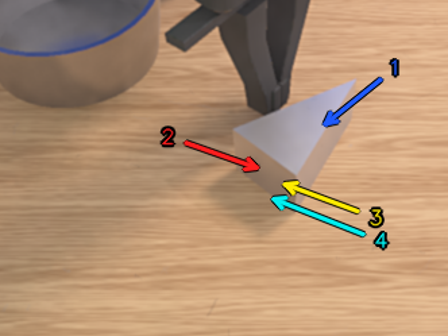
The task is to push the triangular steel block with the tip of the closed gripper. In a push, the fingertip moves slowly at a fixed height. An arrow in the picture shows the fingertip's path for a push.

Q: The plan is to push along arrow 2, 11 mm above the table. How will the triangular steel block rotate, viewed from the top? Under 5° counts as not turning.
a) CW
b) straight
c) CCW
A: c
